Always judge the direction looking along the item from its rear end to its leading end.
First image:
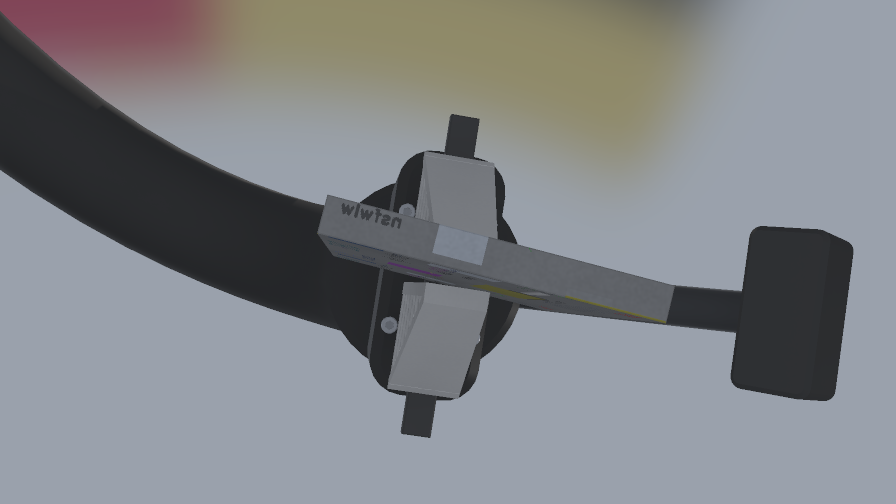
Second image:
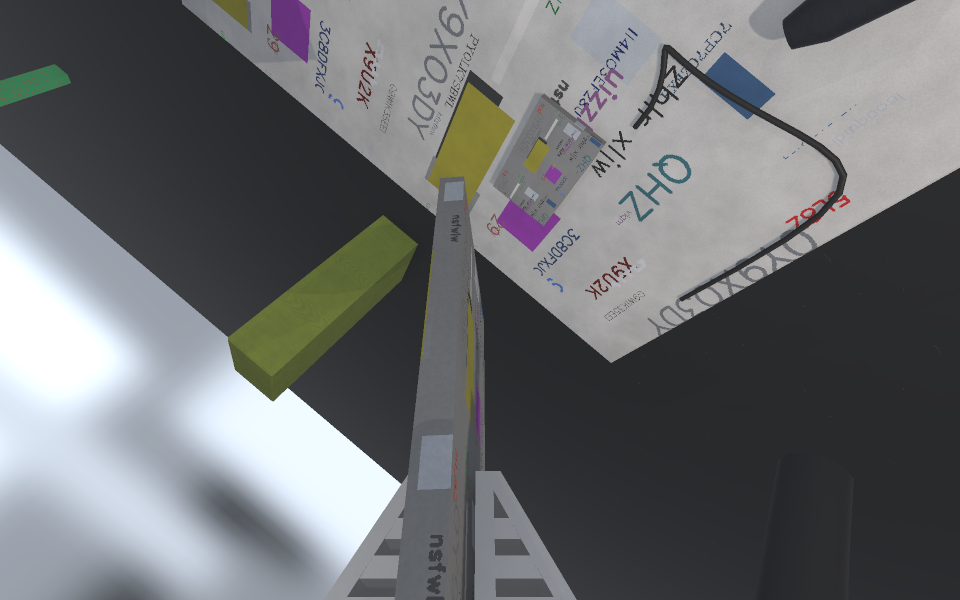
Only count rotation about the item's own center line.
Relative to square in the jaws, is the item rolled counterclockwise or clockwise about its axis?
counterclockwise
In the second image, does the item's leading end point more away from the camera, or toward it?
away
